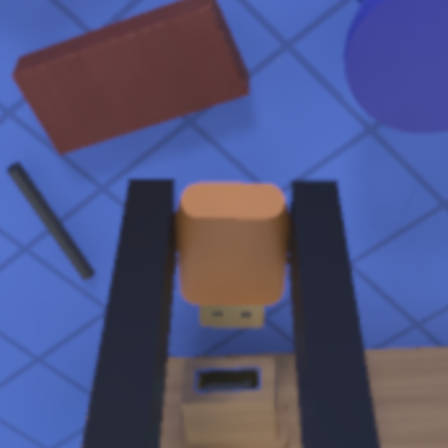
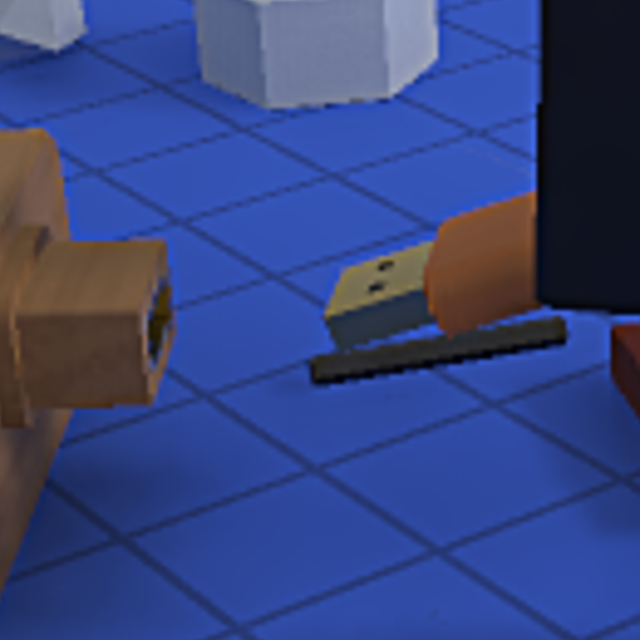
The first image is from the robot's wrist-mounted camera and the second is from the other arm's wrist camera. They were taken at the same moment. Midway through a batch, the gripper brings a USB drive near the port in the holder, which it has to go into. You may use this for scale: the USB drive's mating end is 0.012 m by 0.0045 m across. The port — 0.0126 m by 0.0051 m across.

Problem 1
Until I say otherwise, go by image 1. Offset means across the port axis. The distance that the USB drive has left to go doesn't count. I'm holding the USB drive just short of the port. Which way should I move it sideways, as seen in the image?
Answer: Left.

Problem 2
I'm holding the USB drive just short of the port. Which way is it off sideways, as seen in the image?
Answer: Right.

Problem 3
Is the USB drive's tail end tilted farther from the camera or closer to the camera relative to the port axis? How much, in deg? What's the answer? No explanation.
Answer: 19° closer

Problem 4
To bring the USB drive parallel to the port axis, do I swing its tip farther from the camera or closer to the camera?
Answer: closer

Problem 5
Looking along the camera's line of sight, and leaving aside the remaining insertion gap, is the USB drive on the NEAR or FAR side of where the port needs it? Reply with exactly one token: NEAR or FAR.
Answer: NEAR

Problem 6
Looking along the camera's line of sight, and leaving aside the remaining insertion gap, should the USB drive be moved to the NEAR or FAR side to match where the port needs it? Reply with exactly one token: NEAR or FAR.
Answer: FAR
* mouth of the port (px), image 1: (227, 379)
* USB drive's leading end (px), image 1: (231, 316)
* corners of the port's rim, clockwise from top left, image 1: (198, 371), (258, 369), (258, 388), (196, 390)
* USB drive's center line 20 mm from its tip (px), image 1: (232, 266)
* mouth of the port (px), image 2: (158, 321)
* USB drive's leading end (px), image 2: (340, 310)
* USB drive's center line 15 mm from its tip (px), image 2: (470, 270)
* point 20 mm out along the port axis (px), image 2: (344, 315)
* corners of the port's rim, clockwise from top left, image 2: (164, 275), (169, 318), (152, 368), (146, 324)
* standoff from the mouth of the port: 20.0 mm
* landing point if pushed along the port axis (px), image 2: (152, 315)
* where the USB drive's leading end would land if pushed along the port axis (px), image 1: (240, 386)

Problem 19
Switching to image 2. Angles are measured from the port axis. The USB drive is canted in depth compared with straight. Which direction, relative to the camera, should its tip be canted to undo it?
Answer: Toward the camera

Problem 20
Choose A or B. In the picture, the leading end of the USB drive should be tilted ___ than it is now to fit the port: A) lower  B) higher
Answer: B

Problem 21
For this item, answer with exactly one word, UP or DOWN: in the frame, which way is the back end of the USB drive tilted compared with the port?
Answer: UP
